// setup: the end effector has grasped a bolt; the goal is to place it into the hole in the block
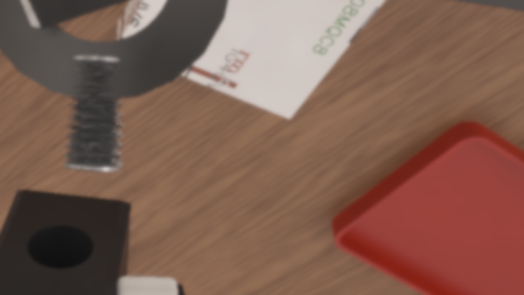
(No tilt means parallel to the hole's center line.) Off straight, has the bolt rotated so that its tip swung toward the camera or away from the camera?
Toward the camera

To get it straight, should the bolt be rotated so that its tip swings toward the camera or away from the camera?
Away from the camera

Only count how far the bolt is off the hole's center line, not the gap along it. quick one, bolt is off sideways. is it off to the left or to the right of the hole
to the right

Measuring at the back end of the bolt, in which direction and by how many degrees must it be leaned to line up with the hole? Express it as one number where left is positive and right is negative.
+2°
